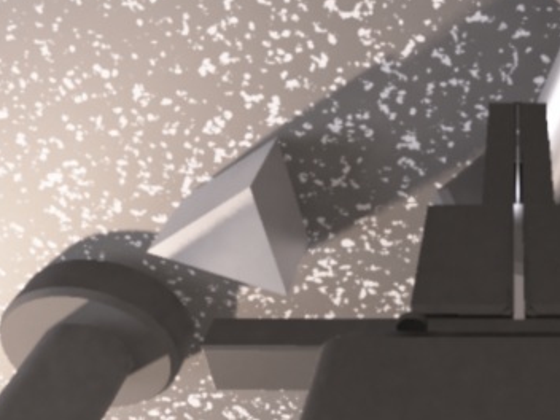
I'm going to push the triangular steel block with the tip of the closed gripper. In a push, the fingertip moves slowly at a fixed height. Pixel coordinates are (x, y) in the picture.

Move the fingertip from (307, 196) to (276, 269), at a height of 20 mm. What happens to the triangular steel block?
It slides, and turns clockwise by about 25° (seen from above).
